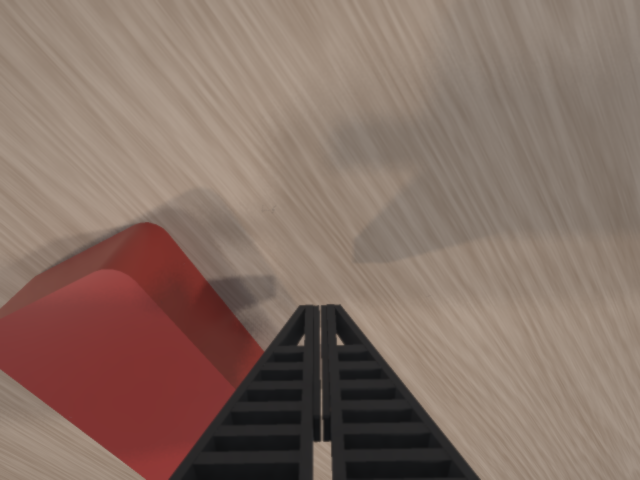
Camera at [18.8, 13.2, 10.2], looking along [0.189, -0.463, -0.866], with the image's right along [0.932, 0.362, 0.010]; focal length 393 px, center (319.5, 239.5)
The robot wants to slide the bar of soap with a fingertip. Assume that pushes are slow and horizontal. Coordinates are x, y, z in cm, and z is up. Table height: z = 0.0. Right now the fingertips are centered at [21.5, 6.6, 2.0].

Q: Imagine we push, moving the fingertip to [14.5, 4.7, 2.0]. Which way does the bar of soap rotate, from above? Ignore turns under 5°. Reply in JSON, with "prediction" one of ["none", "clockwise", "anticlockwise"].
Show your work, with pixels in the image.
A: The push goes from [320, 316] to [42, 297].
In the image, it goes mostly left.
The center of mass is at [156, 367]. Projected to the push's height, it's at [147, 387].
The push's line passes above the center of mass.
Pushing left, above the center of mass, turns it counterclockwise.
Answer: {"prediction": "anticlockwise"}

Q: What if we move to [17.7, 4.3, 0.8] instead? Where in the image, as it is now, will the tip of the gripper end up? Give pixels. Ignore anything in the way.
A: [177, 310]

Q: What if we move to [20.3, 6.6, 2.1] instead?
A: [280, 308]

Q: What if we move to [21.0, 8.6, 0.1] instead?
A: [330, 219]
